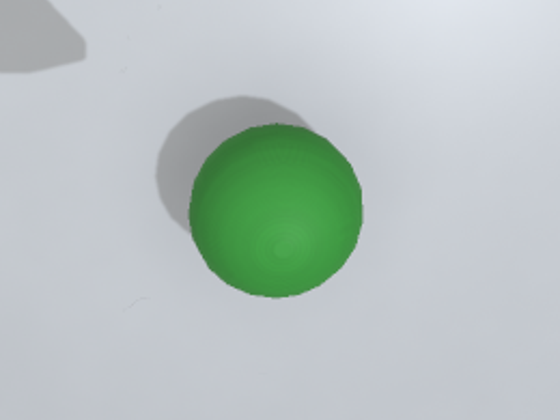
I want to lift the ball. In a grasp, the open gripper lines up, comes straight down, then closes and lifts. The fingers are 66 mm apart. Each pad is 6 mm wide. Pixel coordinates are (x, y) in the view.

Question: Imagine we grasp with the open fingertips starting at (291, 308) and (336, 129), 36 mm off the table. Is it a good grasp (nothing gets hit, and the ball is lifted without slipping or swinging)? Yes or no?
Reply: Yes
